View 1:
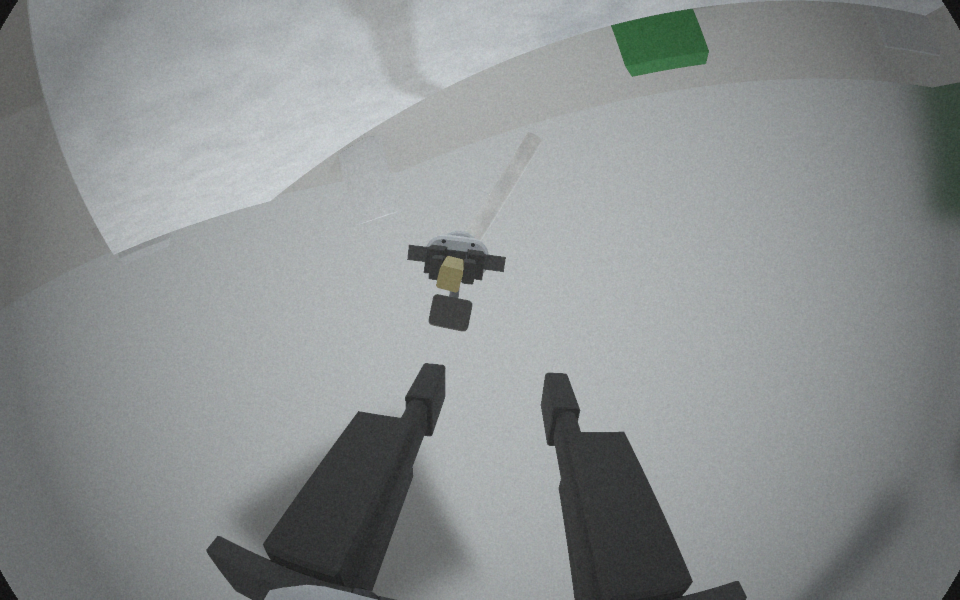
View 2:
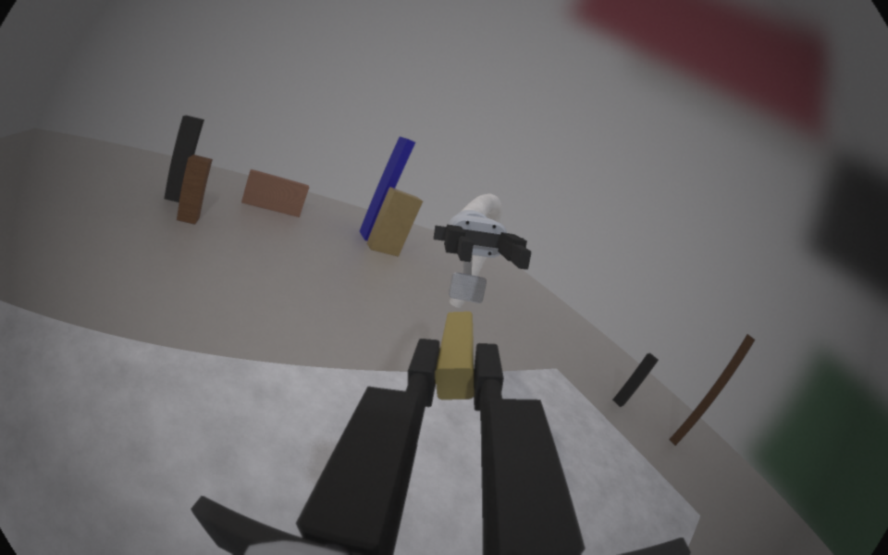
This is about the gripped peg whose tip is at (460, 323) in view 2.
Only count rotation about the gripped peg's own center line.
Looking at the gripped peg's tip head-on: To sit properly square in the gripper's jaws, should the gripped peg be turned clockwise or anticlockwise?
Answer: Anticlockwise
